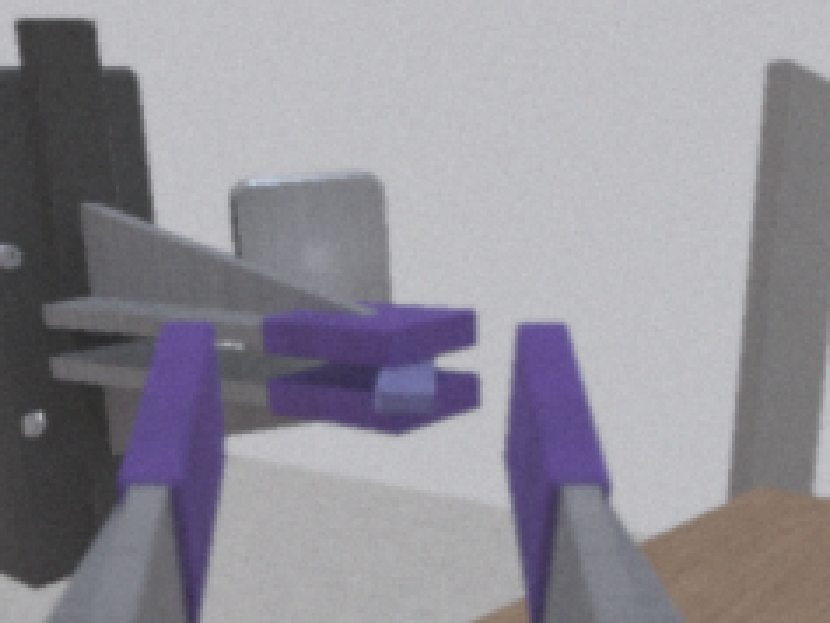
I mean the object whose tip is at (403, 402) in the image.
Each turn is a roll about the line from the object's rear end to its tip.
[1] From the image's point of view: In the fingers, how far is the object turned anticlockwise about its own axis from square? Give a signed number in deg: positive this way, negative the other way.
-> -6
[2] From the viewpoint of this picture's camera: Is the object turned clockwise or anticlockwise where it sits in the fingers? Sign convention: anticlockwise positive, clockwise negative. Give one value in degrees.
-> -6
